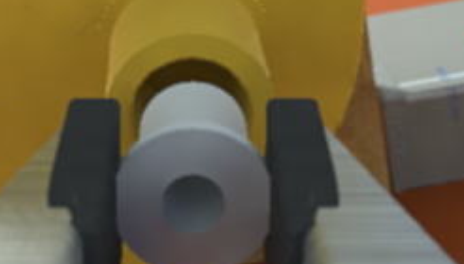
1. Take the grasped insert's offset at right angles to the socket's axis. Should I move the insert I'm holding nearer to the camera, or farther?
I should move it nearer.
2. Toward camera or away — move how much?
0.8 mm toward the camera.
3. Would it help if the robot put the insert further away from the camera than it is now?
No
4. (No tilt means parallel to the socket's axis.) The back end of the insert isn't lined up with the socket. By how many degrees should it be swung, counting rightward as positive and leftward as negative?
+2°
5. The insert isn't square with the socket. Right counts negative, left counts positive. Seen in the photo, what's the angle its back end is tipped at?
2°
